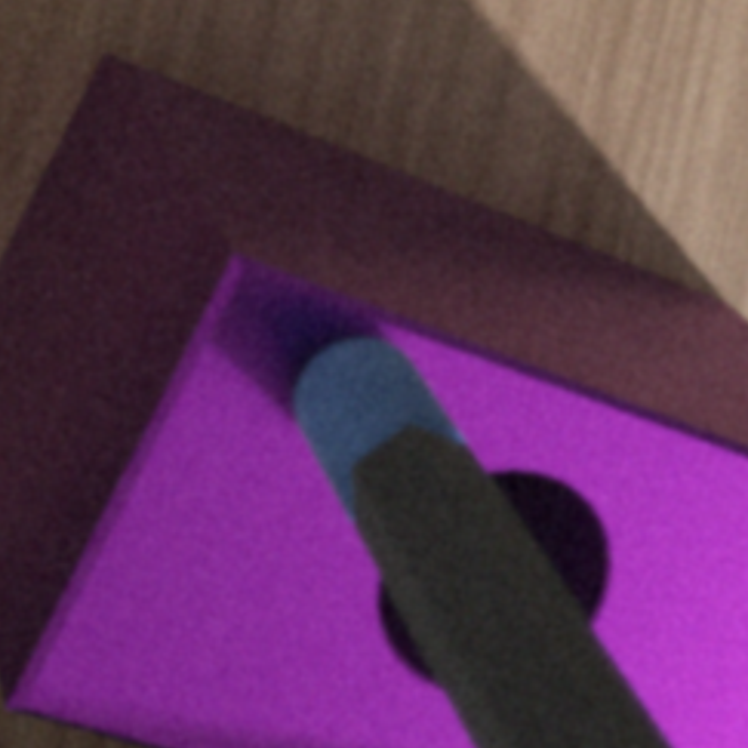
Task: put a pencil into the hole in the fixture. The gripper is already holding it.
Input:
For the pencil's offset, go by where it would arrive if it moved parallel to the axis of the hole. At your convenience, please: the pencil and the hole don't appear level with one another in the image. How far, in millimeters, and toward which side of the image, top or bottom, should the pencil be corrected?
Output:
Toward the bottom, 13.9 mm
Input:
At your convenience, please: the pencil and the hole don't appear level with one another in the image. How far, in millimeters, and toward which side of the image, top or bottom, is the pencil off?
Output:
Toward the top, 13.9 mm
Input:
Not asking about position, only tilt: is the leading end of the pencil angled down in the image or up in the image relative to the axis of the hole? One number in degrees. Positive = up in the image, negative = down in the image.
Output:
1.1
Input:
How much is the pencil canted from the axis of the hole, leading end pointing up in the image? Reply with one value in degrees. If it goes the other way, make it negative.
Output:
1.1
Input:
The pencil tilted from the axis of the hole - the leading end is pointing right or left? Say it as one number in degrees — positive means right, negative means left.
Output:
0.5
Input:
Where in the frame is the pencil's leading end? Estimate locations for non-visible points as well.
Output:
[354, 392]
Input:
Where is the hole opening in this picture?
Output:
[496, 582]
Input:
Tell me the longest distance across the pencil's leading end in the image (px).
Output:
95 px
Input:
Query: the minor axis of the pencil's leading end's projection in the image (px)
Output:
82 px
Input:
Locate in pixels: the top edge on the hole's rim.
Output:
[491, 474]
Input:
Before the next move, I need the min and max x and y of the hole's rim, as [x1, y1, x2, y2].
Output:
[380, 472, 608, 690]
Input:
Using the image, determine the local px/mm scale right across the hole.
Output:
16.3
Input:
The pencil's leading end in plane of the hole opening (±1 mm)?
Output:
Yes
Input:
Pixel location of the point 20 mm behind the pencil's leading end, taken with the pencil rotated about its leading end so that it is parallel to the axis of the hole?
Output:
[436, 513]
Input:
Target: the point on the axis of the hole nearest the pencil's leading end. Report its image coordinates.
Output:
[497, 583]
